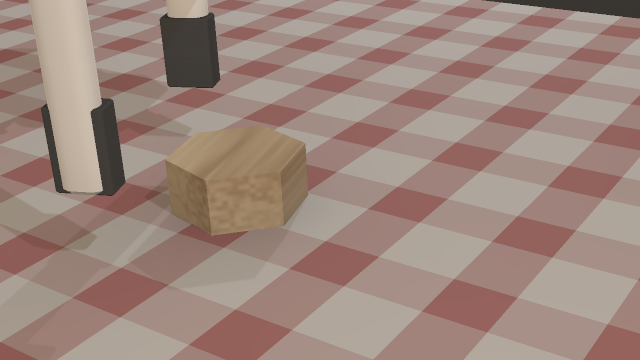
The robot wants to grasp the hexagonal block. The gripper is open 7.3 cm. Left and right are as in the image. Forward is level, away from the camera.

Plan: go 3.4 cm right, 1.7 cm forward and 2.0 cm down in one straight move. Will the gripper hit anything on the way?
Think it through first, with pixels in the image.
Path of the gripper's tip: (149, 128) to (270, 161)
Height above the table: 2.3 cm to 0.4 cm
After 2.8 cm, a finger hits the hexagonal block at (208, 201).
Answer: Yes
